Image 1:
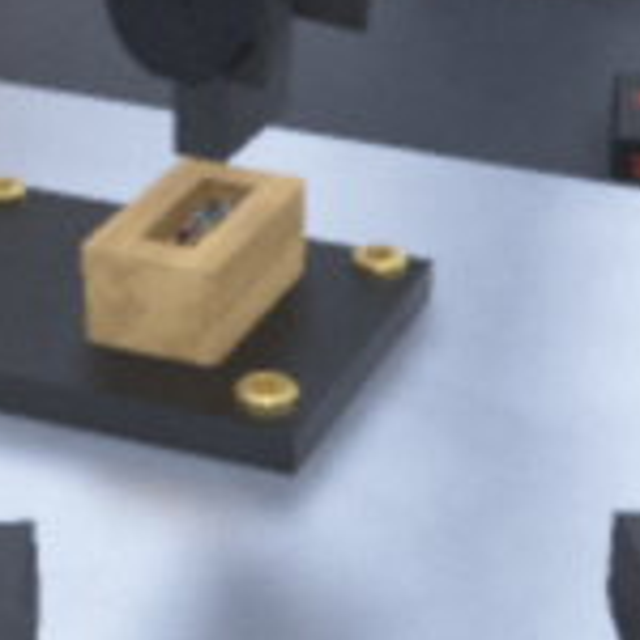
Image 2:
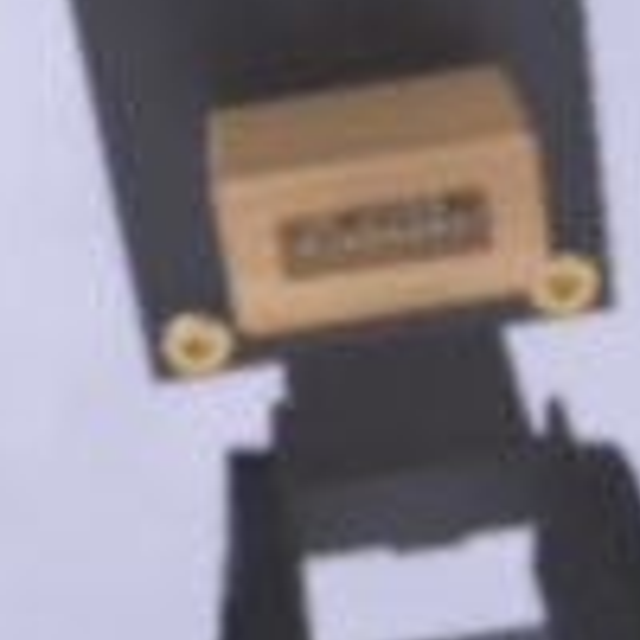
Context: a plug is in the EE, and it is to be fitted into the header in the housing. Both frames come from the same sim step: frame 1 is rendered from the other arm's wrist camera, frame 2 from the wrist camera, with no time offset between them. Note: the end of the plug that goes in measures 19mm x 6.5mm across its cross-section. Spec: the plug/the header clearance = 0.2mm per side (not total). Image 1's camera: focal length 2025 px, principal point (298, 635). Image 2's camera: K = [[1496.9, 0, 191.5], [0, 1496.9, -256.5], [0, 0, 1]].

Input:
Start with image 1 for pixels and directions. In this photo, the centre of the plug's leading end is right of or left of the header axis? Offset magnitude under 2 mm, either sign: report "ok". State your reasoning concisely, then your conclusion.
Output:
Leading end at (233, 131), header at (198, 211)
Gap along the axis ≈ 11.1 mm
Pushed straight in, it lands at (233, 223)
Its miss has a component of 34.6 px right
Scale that way ≈ 8.66 px/mm
Offset = 34.6 / 8.66 = 4.0 mm
So: right
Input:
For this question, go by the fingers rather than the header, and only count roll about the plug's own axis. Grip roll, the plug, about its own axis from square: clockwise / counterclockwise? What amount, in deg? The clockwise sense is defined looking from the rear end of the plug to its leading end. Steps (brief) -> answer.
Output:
Across its leading end, its midline runs from (207, 126) to (260, 136)
Square in the fingers, that would run from (209, 125) to (258, 137)
So it's rolled about 9° counterclockwise
So: 9° counterclockwise
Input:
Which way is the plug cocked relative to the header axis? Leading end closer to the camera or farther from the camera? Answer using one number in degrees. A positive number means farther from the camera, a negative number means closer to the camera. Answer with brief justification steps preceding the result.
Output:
If it were straight, the plug would be seen about 69° from end-on
It's seen about 69° from end-on
Its rear end leans 69 - 69 = 0°
So: 0
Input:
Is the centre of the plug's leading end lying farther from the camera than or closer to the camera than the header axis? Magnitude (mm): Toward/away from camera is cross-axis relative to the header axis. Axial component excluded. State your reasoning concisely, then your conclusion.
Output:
Image 1: leading end at (233, 131), header at (198, 211)
Image 2: leading end at (394, 367), header at (384, 235)
Let g be the gap along the axis, d the offset away from image 1's camera, and s the offset to the right in image 1
s ≈ 4.0 mm
In image 1 it looks 8.8 mm out along the axis: 0.92 g + 0.4 d = 8.8
In image 2 it looks -1.8 mm across the axis (right is positive): 0.95 d + 0.32 s = -1.8
Solving: g = 11.0 mm, d = -3.2 mm
So: 3.2 mm closer
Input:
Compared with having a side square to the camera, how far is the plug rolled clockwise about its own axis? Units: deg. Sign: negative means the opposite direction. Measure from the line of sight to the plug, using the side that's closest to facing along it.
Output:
23
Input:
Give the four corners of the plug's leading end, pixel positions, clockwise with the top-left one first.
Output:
(171, 156), (240, 99), (292, 108), (226, 166)
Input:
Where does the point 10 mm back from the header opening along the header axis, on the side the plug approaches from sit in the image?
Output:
(198, 129)
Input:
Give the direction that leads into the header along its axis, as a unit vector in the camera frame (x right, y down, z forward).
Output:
[-0.03, 0.82, 0.58]
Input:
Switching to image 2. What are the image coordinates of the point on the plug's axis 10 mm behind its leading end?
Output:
(413, 457)
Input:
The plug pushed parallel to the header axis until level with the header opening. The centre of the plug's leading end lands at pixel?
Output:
(375, 283)
